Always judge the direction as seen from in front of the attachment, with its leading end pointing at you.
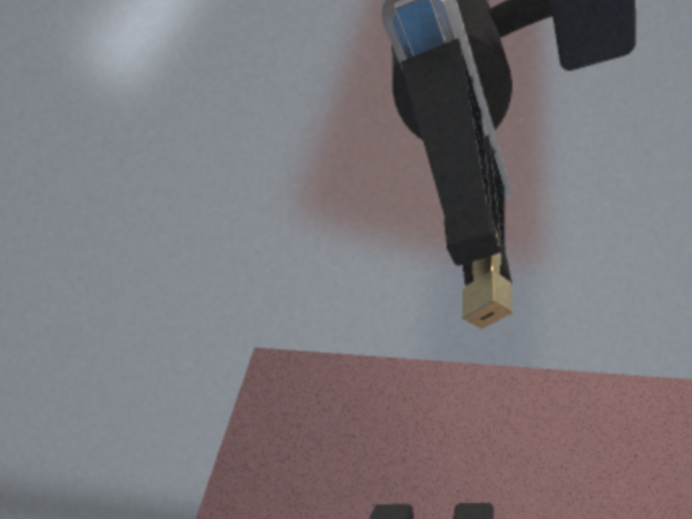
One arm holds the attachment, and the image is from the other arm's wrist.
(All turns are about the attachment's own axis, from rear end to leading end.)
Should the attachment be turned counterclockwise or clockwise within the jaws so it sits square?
clockwise
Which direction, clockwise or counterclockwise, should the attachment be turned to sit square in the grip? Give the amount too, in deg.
27 degrees clockwise
